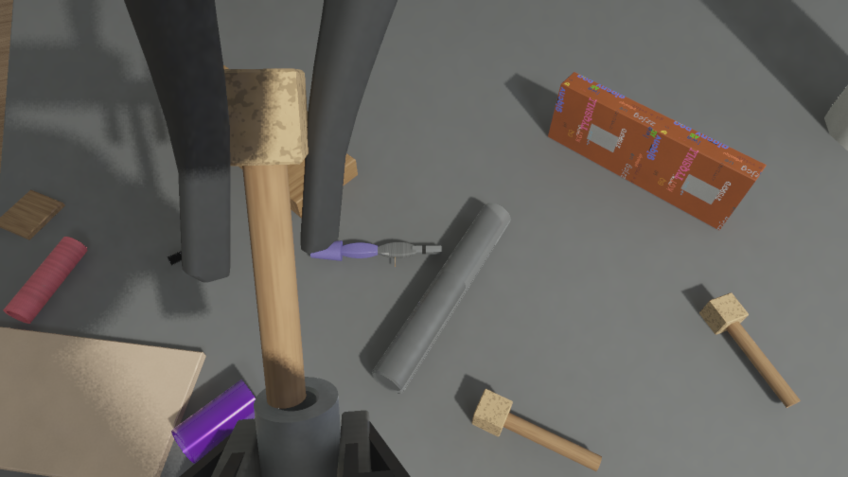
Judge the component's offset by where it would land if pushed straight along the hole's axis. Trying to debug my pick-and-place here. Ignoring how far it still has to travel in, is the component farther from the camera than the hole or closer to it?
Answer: Closer
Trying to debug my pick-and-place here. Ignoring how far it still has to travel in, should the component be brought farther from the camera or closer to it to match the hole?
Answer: Farther
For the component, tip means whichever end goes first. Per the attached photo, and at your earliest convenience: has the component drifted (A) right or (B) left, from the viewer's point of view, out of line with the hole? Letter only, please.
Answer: B
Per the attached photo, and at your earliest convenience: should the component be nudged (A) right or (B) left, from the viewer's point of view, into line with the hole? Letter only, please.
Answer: A
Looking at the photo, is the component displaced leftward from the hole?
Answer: Yes
